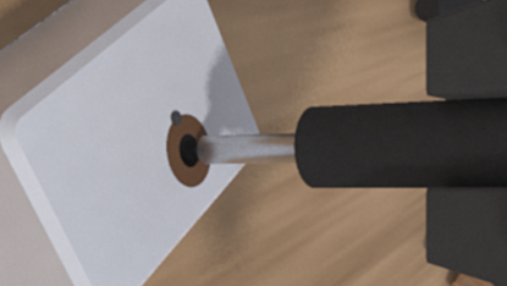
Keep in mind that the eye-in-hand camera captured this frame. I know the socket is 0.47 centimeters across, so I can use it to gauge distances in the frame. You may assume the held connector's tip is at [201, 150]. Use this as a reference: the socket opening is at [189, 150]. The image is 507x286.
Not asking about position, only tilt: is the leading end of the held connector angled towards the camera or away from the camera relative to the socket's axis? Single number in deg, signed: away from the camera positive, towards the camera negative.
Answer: -1
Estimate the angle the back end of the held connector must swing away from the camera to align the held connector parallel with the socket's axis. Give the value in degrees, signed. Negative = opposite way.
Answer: -1
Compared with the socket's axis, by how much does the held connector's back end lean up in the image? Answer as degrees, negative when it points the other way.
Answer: -4
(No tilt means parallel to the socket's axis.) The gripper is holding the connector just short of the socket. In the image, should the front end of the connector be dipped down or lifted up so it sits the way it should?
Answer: down
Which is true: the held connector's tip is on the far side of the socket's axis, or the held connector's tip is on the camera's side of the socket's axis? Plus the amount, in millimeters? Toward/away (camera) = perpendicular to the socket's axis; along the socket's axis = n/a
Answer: far side, 2.6 mm
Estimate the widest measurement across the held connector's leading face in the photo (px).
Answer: 20 px
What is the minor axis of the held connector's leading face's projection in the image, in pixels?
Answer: 11 px
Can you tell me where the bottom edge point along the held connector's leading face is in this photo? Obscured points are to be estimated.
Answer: [202, 160]
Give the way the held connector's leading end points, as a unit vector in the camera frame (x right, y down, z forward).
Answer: [-0.85, 0.00, 0.52]
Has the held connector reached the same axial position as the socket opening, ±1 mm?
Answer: yes
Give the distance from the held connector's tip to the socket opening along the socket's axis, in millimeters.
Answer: 0.3 mm
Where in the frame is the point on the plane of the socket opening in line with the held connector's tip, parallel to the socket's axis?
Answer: [200, 150]
